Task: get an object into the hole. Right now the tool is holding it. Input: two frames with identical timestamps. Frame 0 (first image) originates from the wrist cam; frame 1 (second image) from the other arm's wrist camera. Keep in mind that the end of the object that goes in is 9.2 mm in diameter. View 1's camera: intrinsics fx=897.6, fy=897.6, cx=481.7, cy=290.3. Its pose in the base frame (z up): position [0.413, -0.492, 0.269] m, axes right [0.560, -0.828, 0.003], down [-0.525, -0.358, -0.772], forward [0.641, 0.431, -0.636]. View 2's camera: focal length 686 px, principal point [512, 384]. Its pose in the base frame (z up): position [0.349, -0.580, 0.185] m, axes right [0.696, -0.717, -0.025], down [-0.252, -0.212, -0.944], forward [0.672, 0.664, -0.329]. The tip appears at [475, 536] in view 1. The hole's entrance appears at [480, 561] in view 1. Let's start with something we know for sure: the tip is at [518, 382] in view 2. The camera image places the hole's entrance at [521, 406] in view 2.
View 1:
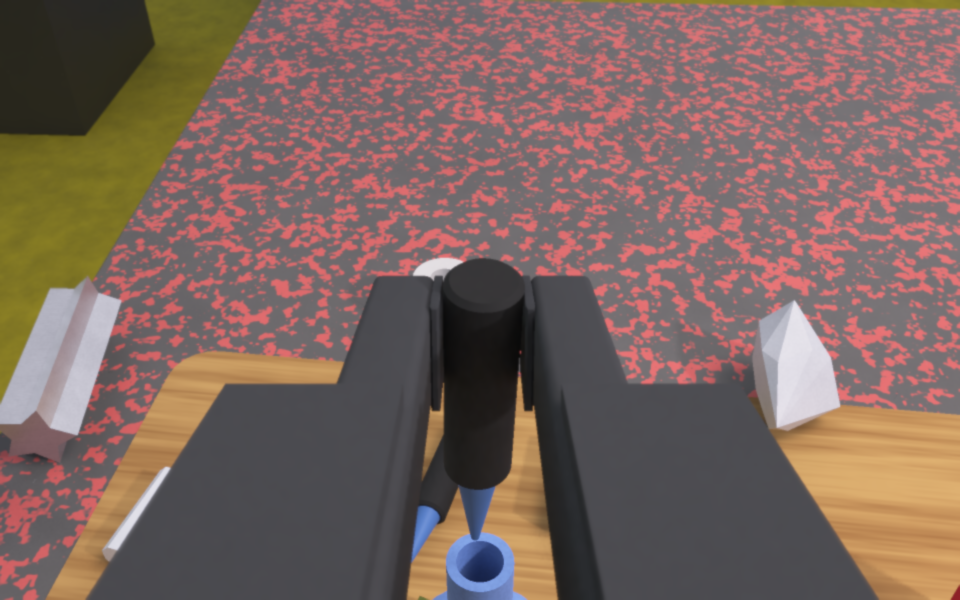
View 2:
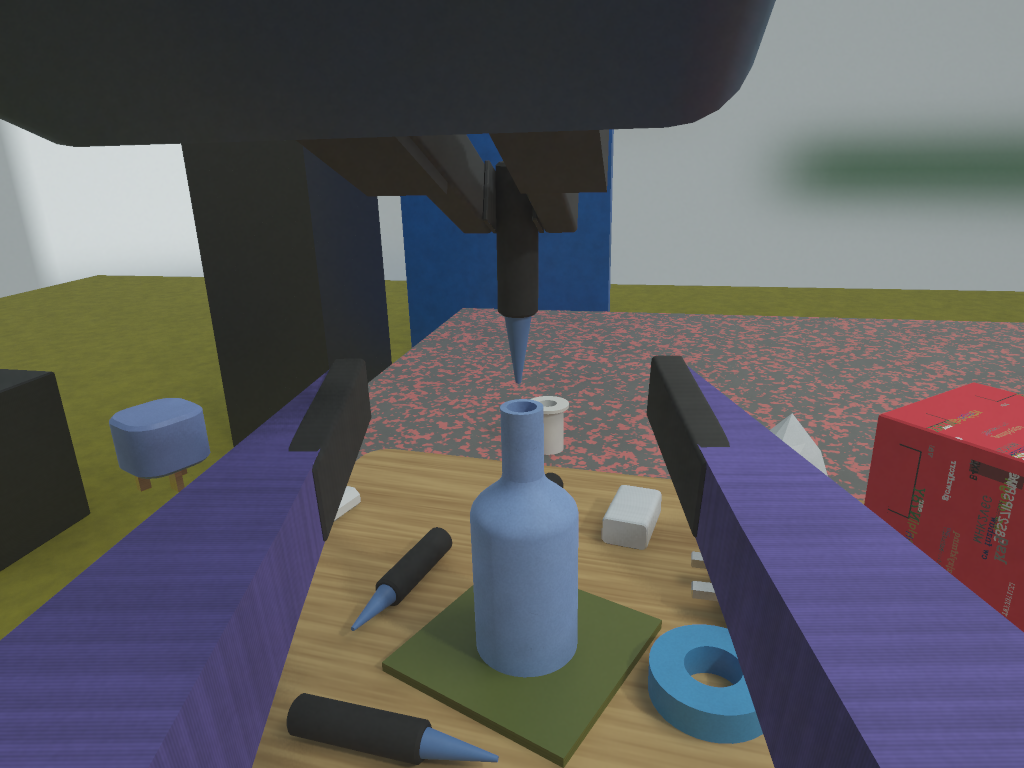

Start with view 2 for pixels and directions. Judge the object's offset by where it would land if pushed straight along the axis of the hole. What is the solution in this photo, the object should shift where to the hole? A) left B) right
B

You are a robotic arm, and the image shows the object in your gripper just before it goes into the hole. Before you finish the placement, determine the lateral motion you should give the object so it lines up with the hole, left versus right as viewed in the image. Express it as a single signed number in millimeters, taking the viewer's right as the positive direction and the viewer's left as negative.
+1 mm

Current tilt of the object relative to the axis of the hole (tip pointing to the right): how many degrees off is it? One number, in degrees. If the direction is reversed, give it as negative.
-1

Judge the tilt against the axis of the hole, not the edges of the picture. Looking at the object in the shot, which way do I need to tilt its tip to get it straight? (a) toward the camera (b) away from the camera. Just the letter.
a
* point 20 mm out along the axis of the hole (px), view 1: [480, 503]
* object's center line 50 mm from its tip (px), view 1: [480, 372]
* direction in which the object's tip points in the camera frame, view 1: [-0.03, 0.75, 0.66]
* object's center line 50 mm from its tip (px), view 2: [517, 232]
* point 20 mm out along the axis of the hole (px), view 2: [520, 350]
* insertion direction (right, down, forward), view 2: [0.02, 0.94, 0.33]
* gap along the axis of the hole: 8 mm
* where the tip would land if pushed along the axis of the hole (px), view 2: [518, 406]
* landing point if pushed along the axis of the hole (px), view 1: [475, 560]
